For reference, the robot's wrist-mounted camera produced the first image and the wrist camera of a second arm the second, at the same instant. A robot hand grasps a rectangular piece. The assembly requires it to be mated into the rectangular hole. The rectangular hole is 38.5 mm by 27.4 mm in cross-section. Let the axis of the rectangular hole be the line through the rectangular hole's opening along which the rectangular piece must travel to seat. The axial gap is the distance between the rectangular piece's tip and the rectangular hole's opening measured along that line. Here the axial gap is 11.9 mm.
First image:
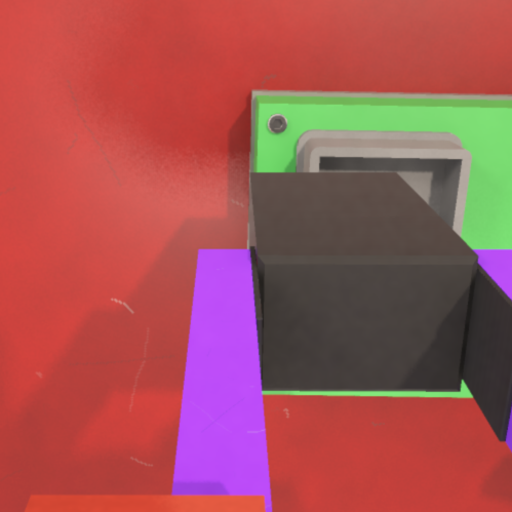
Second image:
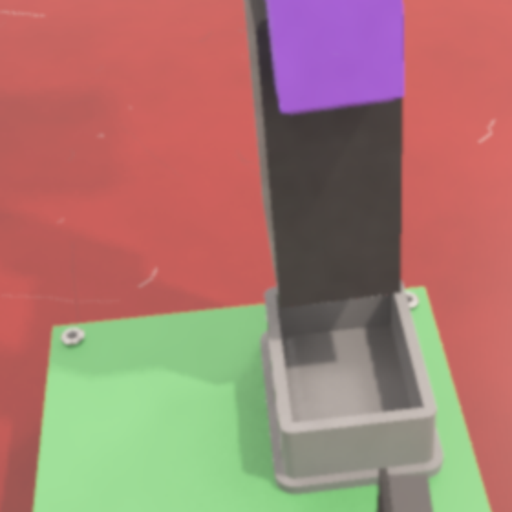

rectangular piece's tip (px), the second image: (328, 248)
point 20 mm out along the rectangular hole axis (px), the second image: (343, 280)
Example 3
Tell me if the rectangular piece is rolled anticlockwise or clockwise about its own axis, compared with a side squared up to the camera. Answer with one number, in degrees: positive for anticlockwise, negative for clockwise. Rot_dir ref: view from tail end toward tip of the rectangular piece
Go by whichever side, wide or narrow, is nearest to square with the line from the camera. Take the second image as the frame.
7
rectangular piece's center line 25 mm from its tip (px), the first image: (332, 250)
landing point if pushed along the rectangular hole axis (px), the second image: (329, 287)
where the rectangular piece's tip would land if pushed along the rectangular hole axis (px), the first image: (314, 209)
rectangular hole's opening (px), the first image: (386, 207)
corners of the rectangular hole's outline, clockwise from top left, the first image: (319, 156), (462, 159), (449, 255), (313, 253)
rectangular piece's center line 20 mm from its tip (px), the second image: (324, 177)
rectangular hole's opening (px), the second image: (345, 347)
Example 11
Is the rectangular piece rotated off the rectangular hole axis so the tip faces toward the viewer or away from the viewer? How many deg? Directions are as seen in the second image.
0°
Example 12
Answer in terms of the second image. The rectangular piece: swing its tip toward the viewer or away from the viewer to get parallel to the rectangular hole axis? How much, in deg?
0°
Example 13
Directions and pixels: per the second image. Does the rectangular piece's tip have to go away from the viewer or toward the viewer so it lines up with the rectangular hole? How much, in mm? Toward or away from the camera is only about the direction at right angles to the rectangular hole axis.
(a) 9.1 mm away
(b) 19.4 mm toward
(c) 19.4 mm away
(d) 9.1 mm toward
b
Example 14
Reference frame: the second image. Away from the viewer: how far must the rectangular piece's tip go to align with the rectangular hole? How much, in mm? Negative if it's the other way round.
-19.4
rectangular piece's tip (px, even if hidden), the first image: (320, 220)
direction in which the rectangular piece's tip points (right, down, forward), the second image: [0.04, 0.78, 0.63]
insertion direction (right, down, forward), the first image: [0.00, -0.36, 0.93]
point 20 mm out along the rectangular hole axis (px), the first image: (402, 227)
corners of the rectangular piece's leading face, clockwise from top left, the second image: (268, 208), (366, 196), (394, 293), (285, 307)
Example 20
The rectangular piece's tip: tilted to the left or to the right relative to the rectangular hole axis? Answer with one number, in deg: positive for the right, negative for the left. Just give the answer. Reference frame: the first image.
1
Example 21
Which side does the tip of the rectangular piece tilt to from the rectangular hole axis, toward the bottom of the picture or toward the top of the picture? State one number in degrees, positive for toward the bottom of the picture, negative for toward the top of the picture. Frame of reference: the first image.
0
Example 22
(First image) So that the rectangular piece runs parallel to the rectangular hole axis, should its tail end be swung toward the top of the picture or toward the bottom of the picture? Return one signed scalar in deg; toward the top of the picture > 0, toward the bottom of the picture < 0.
0
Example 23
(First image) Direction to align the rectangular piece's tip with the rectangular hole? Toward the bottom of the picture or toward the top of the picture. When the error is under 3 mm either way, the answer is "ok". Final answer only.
ok
